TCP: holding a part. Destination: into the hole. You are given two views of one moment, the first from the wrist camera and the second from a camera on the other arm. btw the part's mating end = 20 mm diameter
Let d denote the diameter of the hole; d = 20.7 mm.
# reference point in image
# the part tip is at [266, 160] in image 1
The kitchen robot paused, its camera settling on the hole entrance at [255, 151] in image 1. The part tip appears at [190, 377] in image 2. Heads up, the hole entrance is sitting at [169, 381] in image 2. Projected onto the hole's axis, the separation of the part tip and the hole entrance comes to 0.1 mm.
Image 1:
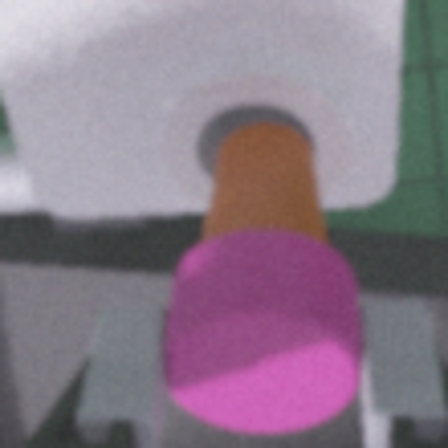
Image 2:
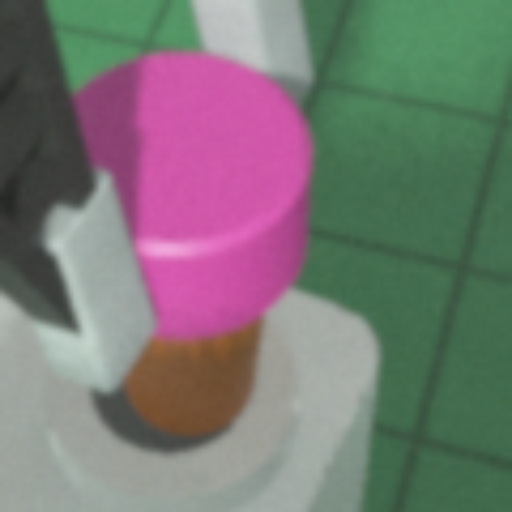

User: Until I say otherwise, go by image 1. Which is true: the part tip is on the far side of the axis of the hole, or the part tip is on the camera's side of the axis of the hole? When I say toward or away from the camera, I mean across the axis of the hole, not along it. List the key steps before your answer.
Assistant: Image 1: leading end at [266, 160], hole at [255, 151]
Image 2: leading end at [190, 377], hole at [169, 381]
Let g be the gap along the axis, d the offset away from image 1's camera, and s the offset to the right in image 1
s ≈ 1.8 mm
In image 1 it looks 1.6 mm out along the axis: 0.65 g + 0.76 d - 0.01 s = 1.6
In image 2 it looks 0.3 mm out along the axis: 0.52 g - 0.49 d + 0.7 s = 0.3
Solving: g = 0.1 mm, d = 2.1 mm
So: Far side
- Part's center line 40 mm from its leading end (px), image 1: [263, 343]
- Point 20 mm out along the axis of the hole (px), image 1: [253, 233]
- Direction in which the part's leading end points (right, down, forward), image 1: [0.00, -0.78, 0.63]
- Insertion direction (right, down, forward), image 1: [0.00, -0.78, 0.63]
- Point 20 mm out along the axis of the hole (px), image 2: [162, 293]
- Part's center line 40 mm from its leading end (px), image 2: [178, 183]
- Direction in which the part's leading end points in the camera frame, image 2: [0.08, 0.63, 0.77]
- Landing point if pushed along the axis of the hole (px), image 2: [190, 378]
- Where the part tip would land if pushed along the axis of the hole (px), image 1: [266, 160]
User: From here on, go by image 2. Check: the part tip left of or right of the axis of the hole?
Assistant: Right
